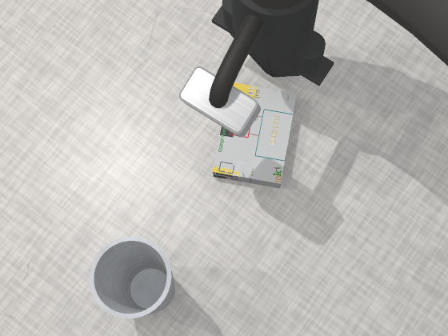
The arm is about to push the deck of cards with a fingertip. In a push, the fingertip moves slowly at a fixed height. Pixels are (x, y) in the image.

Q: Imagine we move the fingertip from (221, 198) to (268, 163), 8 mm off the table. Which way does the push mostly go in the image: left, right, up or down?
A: right

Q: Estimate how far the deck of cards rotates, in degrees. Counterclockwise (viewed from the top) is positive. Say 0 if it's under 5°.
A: 19
